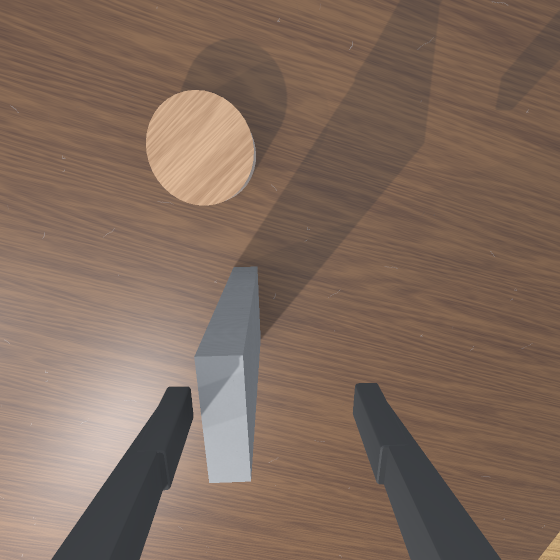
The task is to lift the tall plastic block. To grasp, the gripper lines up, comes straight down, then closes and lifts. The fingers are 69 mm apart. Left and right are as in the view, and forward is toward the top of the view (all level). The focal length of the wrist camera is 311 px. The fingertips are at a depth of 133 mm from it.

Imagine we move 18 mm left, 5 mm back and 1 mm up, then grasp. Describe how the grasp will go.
It's held firmly, and lifts cleanly.

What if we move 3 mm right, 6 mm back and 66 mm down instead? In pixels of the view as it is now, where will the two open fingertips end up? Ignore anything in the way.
[223, 340] and [331, 338]

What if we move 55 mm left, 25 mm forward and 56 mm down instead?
[115, 301] and [237, 300]
